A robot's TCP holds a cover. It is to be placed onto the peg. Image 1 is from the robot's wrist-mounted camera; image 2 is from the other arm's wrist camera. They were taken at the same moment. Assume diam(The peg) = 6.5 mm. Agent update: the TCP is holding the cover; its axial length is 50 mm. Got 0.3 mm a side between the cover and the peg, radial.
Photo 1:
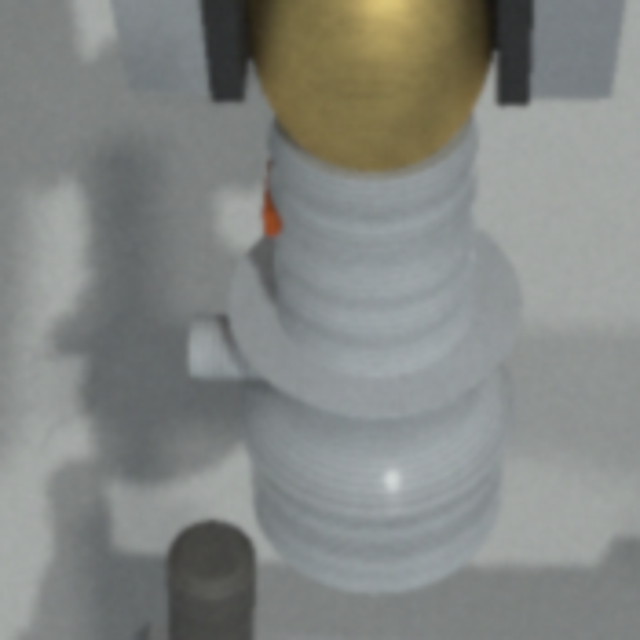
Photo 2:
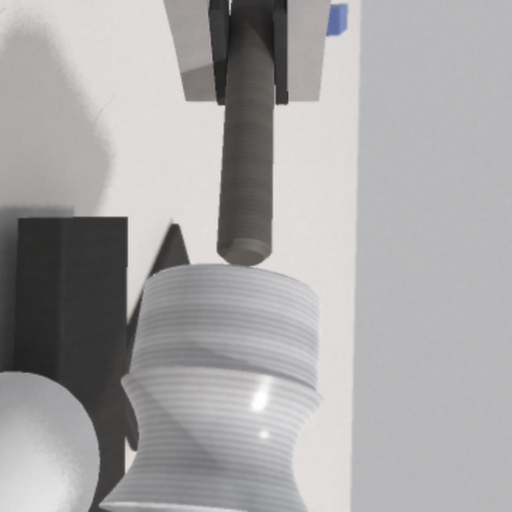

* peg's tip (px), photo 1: (212, 552)
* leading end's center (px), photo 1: (377, 489)
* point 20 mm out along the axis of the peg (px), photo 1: (213, 385)
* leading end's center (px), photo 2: (233, 294)
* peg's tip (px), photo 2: (244, 258)
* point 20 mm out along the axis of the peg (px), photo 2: (237, 442)
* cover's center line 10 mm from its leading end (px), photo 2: (221, 402)
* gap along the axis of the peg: 9.1 mm
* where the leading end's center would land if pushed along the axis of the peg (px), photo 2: (236, 211)
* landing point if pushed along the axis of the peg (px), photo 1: (369, 560)
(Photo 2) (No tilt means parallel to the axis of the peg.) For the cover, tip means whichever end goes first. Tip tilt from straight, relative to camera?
4.4° toward the camera.
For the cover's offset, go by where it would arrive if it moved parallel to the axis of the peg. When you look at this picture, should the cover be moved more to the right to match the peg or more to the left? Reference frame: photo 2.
right
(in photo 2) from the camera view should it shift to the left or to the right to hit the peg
to the right
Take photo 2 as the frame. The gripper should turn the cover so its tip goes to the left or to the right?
So the tip goes to the left.
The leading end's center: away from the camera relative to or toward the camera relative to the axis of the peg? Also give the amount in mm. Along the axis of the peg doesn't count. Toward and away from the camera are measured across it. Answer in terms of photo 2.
11.3 mm toward
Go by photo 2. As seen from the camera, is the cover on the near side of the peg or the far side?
near
